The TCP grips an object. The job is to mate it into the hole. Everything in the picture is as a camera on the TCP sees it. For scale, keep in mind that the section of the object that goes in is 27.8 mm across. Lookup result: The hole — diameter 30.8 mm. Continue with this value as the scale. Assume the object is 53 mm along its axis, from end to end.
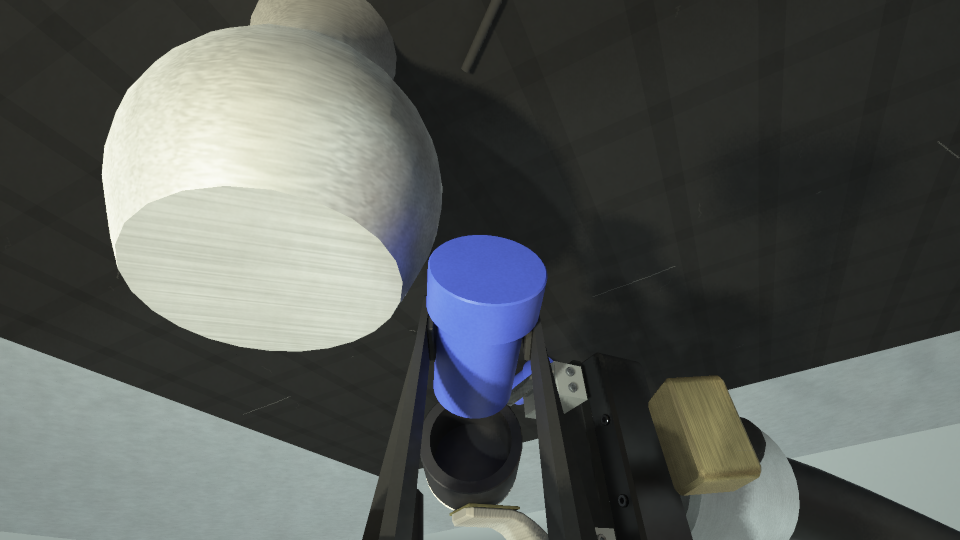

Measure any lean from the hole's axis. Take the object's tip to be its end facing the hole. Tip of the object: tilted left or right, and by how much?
Left by 5.4°
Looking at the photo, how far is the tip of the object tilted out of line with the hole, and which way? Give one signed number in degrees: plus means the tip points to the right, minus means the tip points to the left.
-5.4°
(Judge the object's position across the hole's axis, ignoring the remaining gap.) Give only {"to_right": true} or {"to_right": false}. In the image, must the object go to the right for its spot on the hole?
{"to_right": false}
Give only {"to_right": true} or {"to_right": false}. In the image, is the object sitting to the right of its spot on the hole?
{"to_right": true}
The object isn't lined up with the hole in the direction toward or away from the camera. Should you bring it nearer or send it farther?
Nearer
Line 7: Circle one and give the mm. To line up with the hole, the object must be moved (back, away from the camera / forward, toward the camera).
Forward, toward the camera, 11.2 mm
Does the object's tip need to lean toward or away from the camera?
It needs to lean away from the camera.
